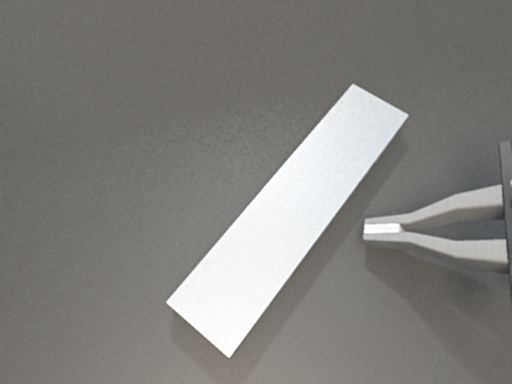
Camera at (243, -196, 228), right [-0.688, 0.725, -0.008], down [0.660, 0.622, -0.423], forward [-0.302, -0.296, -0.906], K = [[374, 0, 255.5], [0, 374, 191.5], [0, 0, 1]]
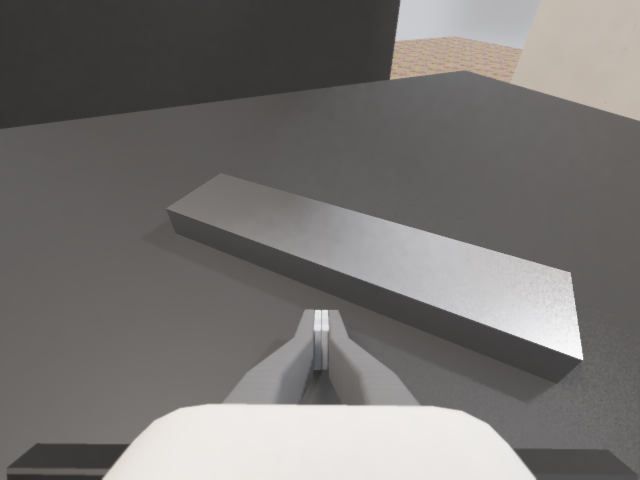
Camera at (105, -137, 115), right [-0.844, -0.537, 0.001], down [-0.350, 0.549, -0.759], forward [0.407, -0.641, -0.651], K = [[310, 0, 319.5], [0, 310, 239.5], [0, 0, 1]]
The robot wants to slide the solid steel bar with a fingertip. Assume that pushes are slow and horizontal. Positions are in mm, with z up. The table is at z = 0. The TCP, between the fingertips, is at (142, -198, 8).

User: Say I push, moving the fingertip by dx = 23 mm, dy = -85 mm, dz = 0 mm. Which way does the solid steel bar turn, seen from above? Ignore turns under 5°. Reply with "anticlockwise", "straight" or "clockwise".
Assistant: anticlockwise

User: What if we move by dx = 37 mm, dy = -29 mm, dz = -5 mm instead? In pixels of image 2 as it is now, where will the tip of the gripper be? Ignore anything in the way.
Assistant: (290, 258)
